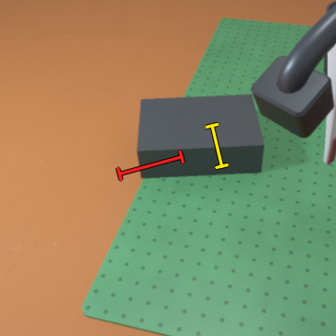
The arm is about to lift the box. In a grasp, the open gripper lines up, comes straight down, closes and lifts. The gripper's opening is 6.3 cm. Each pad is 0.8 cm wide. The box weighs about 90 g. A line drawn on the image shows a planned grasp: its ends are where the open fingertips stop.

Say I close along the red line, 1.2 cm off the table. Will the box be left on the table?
Yes.
